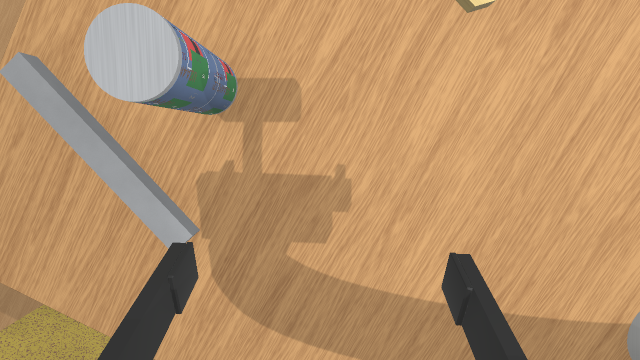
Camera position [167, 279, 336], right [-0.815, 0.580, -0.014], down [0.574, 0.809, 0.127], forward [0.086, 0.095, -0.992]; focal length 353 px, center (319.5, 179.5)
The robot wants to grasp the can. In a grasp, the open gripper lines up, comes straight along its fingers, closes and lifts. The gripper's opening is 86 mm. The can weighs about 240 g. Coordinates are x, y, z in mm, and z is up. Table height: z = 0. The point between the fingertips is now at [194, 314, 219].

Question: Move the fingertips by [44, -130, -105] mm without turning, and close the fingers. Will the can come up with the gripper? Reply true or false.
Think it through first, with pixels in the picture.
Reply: Open fingertips: [72, 73] and [211, 78]
Their height above the table: 114 mm
Way in: clear.
The fingers overlap it by 24 mm from their tips.
Width at the pads: 52 mm
Once gripped, the pads press on it about 5° from head-on.
Weight: about 240 g
Center of mass: [180, 73]
The pads can hold that.
Answer: true

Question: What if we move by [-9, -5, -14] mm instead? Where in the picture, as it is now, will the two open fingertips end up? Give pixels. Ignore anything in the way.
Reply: [219, 222] and [445, 231]

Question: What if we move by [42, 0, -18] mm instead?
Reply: [131, 300] and [343, 309]
